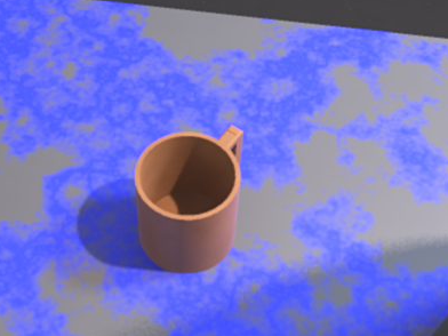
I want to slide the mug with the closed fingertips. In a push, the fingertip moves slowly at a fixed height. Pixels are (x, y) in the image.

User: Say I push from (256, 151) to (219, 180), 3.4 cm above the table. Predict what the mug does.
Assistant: It slides along with almost no turn.
